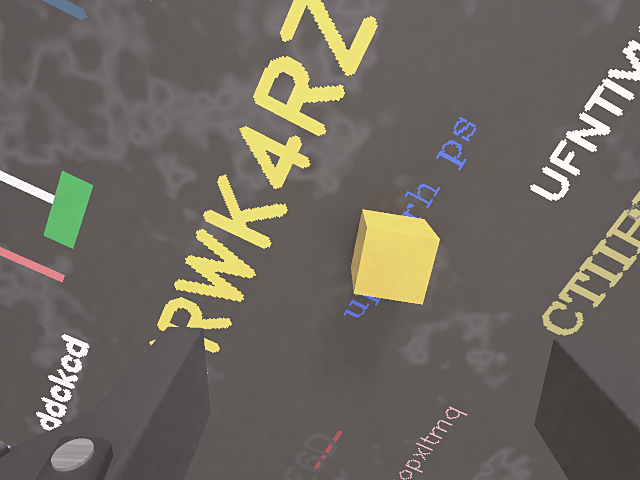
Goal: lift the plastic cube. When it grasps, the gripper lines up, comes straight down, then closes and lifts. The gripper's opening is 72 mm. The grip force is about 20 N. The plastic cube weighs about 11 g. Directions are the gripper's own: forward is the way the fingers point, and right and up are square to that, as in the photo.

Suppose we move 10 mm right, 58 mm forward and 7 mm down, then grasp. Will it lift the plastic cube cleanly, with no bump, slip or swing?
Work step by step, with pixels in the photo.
Open fingertips: (285, 289) and (489, 295)
Their height above the table: 15 mm
Way in: clear.
The fingers overlap it by 8 mm from their tips.
Width at the pads: 24 mm
Once gripped, the pads press on it head-on.
Weight: about 11 g
Center of mass: (390, 254), 8 mm horizontally from the middle of where it's gripped
The pads can hold that.
Answer: Yes

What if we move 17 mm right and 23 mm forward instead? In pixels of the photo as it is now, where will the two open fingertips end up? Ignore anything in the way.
(294, 321) and (565, 329)
